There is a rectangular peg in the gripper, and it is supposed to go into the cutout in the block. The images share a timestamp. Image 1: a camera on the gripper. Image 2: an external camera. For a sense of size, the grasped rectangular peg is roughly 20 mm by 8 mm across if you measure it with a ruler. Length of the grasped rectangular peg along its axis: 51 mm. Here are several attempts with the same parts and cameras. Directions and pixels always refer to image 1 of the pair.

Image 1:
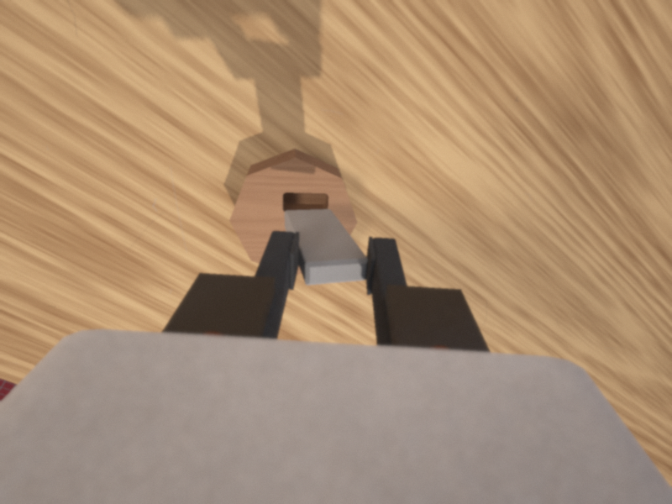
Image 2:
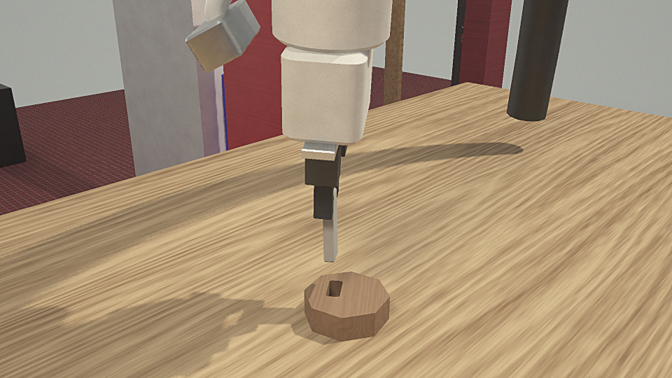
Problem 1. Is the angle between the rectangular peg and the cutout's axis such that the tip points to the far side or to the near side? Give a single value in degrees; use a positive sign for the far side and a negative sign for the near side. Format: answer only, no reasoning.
2

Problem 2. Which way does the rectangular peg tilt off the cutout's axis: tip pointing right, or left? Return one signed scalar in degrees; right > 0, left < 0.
-8
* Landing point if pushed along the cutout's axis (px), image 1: (305, 197)
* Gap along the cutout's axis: 25.9 mm

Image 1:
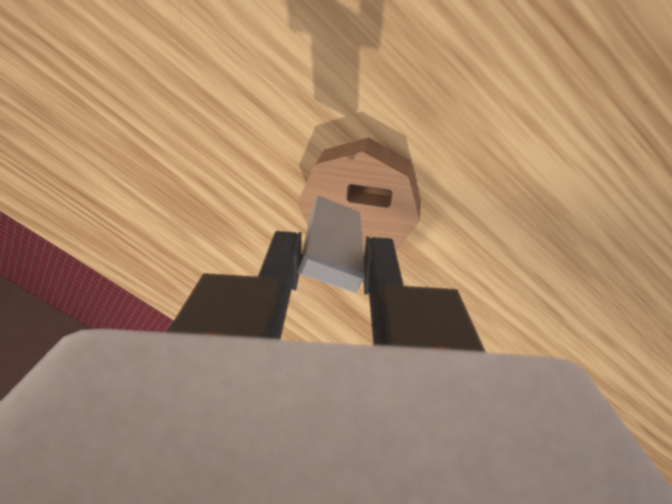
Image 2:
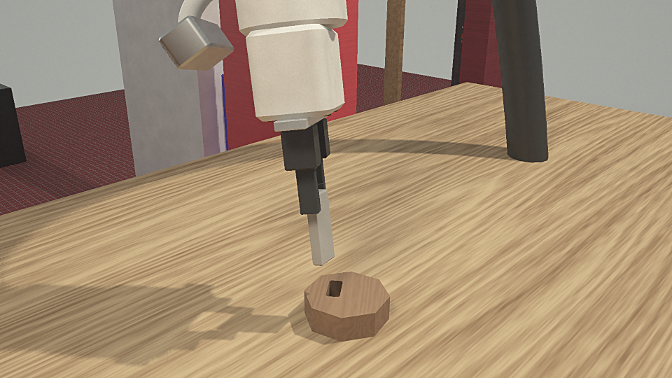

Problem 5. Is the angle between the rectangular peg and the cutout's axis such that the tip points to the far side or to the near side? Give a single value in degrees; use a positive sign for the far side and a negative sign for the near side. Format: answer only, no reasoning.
10

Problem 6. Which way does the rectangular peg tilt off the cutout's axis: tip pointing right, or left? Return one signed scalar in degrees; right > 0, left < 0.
-8
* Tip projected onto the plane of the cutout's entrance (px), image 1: (348, 181)
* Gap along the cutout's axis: 28.6 mm

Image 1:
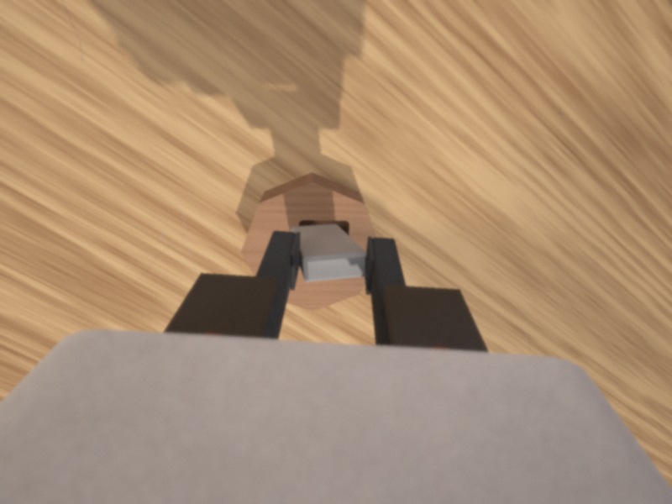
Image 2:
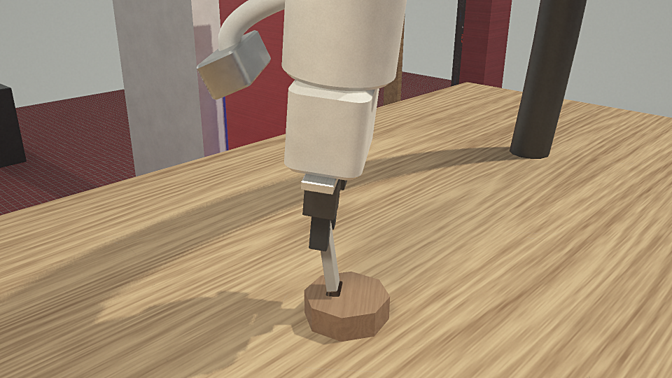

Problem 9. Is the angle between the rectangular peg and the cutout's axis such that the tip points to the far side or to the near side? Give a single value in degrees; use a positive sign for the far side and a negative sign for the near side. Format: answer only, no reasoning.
9

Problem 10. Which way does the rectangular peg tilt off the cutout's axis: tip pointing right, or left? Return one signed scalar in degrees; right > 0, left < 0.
-8
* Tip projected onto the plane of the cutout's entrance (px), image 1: (314, 230)
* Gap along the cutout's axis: 3.7 mm
